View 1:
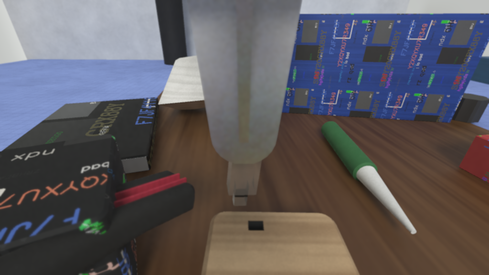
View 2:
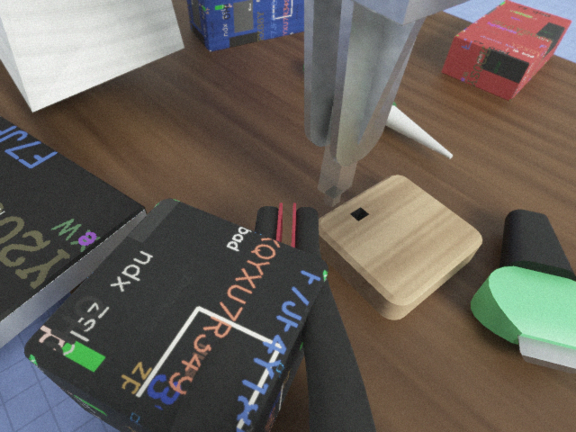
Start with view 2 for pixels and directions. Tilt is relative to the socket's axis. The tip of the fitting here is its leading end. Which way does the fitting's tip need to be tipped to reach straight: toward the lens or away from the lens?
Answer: Away from the lens, by 6°.
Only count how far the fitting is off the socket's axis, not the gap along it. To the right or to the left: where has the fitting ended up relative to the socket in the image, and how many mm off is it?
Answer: To the left, 10.6 mm
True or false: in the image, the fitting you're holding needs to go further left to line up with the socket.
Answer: False
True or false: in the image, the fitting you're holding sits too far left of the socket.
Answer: True
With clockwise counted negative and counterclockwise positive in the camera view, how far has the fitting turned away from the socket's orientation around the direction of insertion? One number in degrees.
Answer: +10°
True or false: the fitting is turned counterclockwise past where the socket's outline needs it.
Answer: True
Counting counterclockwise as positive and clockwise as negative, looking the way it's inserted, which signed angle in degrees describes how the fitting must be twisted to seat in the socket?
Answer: -10°
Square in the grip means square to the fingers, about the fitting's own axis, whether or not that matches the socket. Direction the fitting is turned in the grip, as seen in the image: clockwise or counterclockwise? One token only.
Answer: counterclockwise
